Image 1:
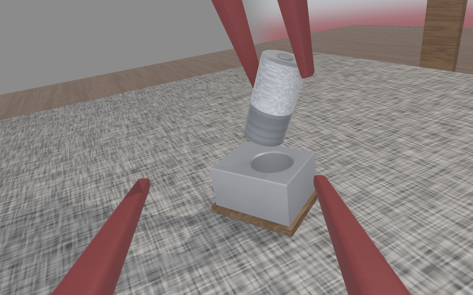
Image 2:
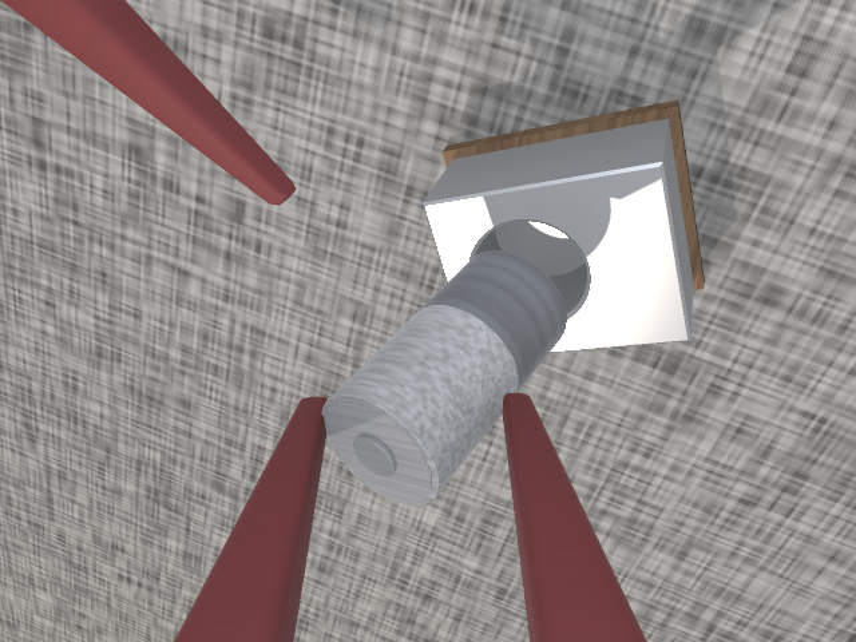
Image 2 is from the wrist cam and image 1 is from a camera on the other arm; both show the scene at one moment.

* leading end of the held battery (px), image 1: (263, 135)
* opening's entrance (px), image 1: (271, 161)
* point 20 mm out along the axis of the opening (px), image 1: (269, 133)
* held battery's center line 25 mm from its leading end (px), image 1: (273, 99)
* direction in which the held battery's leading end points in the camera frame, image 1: [-0.19, 0.82, 0.54]
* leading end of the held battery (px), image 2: (513, 301)
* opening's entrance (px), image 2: (528, 276)
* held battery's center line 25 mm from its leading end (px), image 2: (451, 369)
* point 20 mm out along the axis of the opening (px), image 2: (512, 318)
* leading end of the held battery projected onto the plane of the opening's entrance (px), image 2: (530, 257)
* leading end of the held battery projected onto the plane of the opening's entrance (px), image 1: (266, 164)

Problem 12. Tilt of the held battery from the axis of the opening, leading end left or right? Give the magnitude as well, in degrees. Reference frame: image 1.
17.9° left

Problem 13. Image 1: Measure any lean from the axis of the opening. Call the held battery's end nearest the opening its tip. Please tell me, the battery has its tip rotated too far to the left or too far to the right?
Too far to the left.

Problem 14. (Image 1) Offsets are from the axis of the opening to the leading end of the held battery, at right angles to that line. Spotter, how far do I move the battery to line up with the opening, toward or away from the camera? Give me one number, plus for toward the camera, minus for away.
-3.3 mm

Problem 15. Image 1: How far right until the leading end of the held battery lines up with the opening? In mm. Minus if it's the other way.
3.7

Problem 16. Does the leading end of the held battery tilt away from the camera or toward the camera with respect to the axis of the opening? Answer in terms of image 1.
away

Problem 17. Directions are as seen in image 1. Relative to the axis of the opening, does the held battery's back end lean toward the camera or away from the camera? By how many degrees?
7.5° toward
